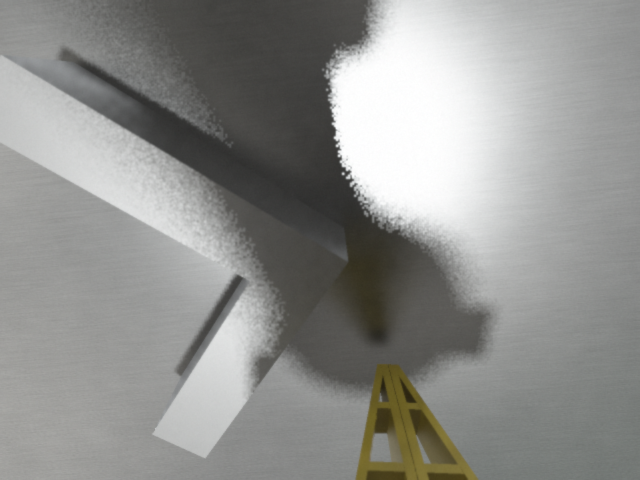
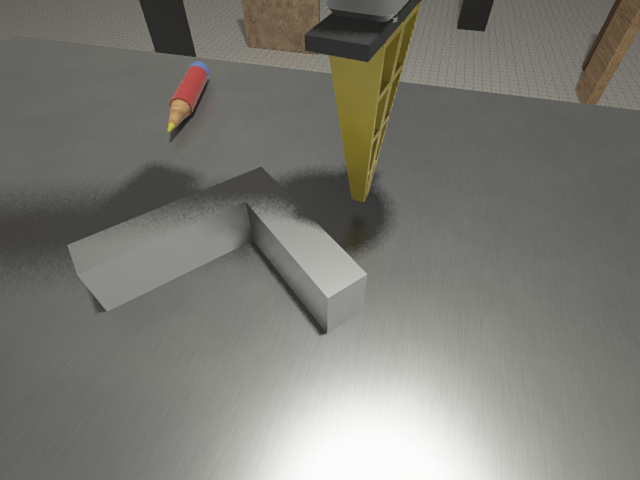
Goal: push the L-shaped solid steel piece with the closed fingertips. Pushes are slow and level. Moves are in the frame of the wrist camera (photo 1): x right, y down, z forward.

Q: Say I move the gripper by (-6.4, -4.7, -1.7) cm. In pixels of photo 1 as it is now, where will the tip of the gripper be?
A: (211, 254)

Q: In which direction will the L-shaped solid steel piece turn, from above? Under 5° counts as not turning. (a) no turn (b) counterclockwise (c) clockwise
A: a
